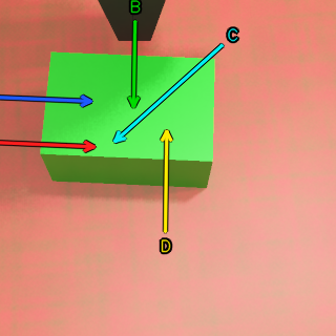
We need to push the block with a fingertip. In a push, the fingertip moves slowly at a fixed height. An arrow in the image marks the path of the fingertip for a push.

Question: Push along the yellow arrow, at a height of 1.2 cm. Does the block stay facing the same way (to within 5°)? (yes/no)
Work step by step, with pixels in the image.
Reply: The push goes from [165, 231] to [166, 131].
In the image, it goes mostly up.
The center of mass is at [131, 121].
The push's line passes right of the center of mass.
Pushing up, right of the center of mass, turns it counterclockwise.
Answer: no
